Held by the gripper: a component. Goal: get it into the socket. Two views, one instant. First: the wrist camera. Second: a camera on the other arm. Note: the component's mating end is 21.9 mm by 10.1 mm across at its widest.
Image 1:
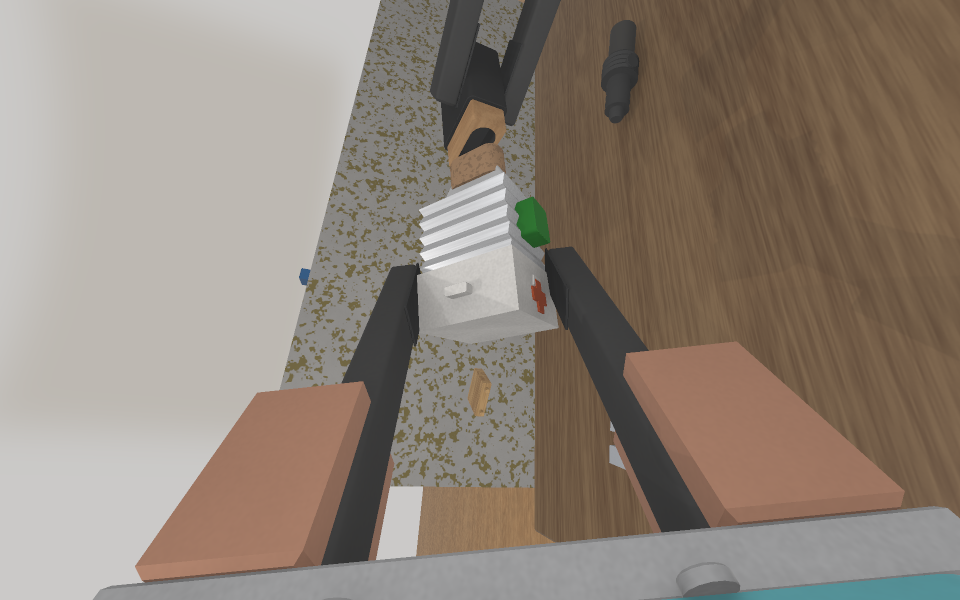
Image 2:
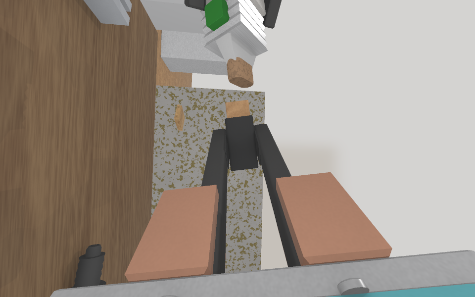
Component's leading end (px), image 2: (241, 82)
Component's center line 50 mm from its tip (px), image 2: (232, 7)
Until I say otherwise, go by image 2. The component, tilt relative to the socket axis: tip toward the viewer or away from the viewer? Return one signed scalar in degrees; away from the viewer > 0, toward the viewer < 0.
-2.7
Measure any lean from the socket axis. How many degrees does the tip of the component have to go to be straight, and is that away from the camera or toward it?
2.7°, away from the camera
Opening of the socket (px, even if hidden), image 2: (237, 105)
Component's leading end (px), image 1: (476, 158)
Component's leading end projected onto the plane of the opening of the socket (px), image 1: (473, 132)
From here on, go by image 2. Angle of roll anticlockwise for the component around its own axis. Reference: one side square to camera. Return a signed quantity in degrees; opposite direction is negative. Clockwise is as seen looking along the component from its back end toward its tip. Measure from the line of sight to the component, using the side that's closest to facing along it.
-30.4
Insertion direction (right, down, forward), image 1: [-0.09, -0.94, 0.34]
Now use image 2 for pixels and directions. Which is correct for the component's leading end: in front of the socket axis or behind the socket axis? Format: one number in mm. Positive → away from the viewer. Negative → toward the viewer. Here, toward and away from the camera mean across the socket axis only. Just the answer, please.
-7
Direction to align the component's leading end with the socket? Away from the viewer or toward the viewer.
Away
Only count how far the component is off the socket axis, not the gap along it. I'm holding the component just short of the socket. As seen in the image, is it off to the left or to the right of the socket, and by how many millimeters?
To the right, 5 mm
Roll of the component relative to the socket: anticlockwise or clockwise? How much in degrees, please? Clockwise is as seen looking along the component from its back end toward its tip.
Clockwise, 32.8°
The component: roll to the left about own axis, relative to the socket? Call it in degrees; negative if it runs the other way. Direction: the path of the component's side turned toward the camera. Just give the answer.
32.8
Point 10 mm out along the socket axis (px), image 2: (235, 91)
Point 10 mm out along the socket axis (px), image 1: (478, 168)
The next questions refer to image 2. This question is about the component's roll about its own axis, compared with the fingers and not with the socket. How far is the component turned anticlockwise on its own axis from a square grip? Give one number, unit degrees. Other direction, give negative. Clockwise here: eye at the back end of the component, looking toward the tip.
28.3
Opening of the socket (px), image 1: (476, 148)
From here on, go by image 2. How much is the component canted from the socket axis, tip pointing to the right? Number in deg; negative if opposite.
0.0
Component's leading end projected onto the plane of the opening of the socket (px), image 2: (244, 102)
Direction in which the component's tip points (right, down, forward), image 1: [-0.07, -0.95, 0.30]
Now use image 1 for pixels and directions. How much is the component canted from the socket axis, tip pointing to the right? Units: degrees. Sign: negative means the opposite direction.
1.4
